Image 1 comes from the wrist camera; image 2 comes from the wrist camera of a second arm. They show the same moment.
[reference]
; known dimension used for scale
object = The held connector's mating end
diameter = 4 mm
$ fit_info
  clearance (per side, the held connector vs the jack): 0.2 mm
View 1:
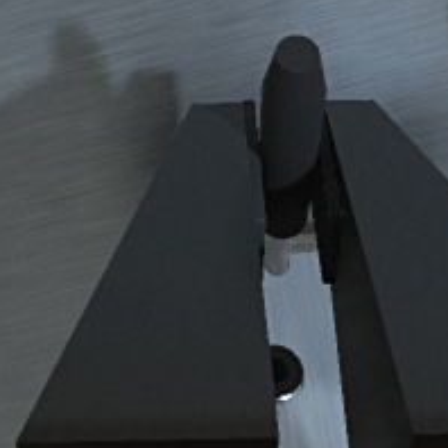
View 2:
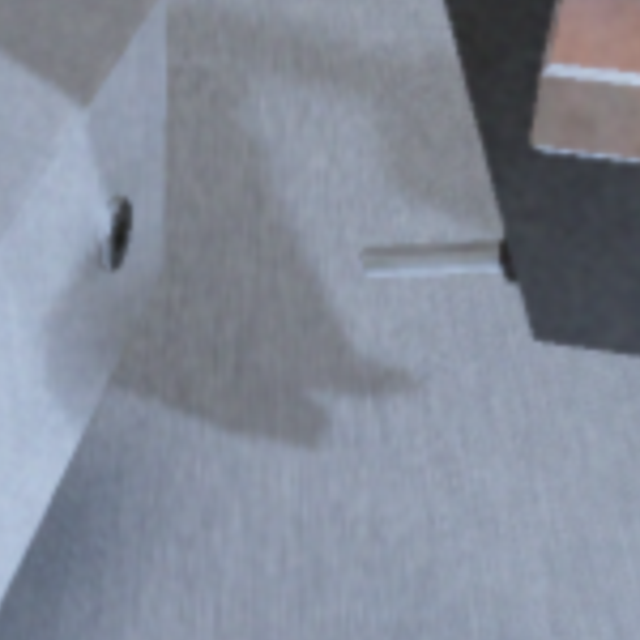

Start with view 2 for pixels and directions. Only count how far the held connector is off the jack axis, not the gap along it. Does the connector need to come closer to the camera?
No.
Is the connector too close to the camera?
Yes.
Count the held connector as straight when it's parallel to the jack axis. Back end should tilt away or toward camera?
away
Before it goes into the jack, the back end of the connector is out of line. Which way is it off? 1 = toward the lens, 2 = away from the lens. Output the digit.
1
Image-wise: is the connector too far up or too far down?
Too far up
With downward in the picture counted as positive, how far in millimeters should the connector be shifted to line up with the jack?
+3.2 mm
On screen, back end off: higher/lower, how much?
Higher, 14°
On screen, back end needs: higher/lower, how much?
Lower, 14°
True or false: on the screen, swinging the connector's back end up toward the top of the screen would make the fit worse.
True
